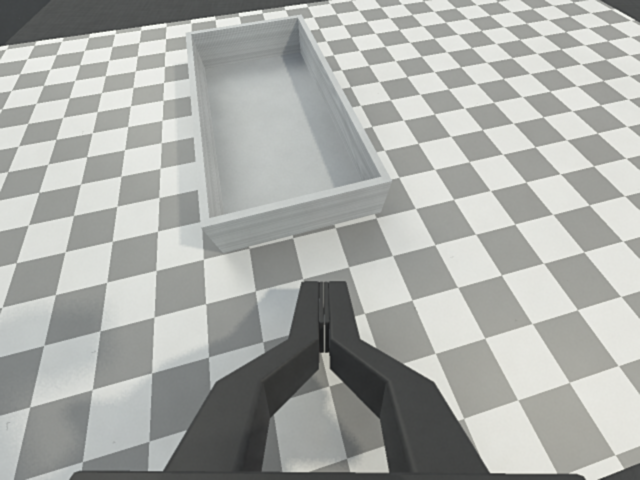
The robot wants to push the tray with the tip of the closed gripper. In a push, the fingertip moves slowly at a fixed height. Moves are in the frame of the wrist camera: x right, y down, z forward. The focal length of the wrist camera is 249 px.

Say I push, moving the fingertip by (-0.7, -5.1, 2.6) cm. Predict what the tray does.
It slides along with almost no turn.
